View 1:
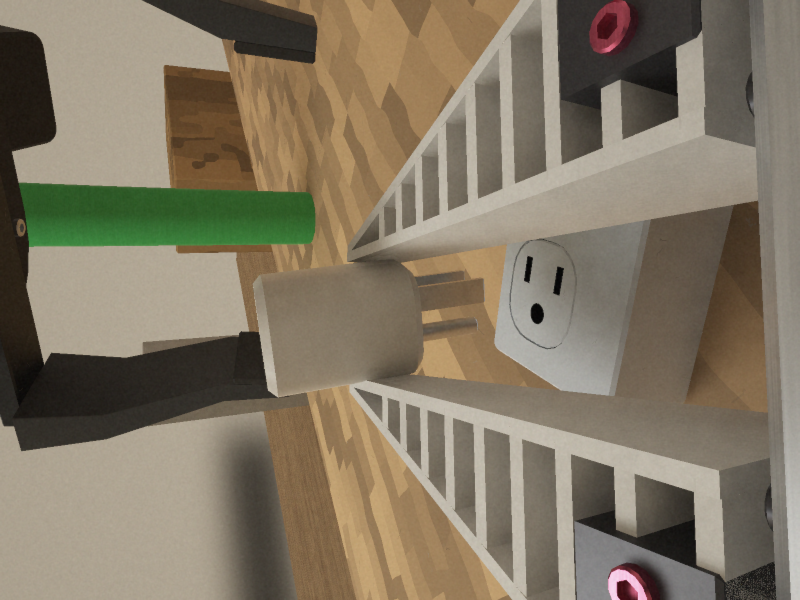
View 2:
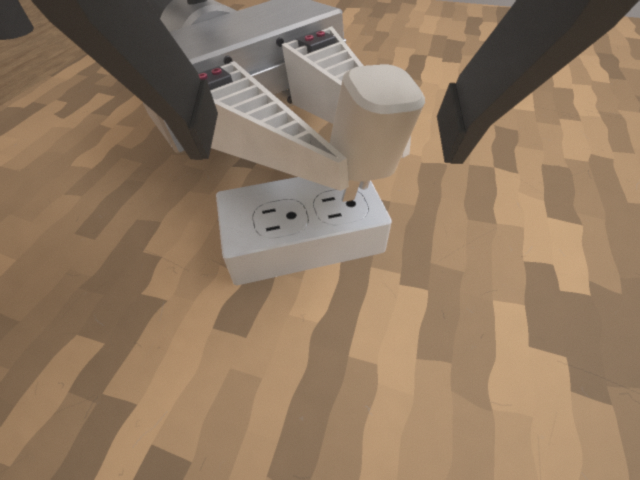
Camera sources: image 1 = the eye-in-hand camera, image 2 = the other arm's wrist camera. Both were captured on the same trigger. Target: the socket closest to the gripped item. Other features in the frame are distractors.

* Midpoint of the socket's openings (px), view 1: (540, 293)
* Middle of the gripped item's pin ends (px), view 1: (474, 303)
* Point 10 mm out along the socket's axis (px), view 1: (509, 295)
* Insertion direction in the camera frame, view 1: [0.92, -0.05, 0.39]
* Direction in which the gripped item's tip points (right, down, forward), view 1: [0.96, -0.14, 0.24]
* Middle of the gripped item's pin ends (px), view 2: (352, 188)
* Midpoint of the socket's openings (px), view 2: (340, 205)
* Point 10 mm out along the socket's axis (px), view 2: (341, 192)
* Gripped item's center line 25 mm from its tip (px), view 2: (364, 150)
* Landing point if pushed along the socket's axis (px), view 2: (350, 211)
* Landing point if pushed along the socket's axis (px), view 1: (524, 300)
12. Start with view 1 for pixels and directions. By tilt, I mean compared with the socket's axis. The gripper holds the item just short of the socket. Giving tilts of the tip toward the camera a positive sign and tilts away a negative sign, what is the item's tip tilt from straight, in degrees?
+9.0°
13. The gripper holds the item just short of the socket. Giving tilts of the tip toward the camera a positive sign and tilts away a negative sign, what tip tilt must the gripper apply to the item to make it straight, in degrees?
-9.0°
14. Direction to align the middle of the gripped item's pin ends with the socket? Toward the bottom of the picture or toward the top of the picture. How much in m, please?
Up, 0.002 m
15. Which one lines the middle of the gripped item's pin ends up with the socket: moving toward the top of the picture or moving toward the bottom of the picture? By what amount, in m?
Up, 0.002 m
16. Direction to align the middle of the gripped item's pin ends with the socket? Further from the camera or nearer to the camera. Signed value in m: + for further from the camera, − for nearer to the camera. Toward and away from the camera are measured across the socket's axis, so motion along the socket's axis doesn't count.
-0.007
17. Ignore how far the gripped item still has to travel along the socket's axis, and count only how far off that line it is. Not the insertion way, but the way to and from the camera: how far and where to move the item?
7 mm closer to the camera
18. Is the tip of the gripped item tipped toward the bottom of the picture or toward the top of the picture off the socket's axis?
Up
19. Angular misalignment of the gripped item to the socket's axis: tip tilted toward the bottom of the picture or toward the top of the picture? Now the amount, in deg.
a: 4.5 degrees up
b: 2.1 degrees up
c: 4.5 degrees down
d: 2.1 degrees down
a
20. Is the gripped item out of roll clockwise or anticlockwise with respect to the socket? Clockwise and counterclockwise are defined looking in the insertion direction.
Anticlockwise
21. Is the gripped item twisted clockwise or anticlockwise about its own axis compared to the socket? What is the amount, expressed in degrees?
Anticlockwise, 5.4 degrees
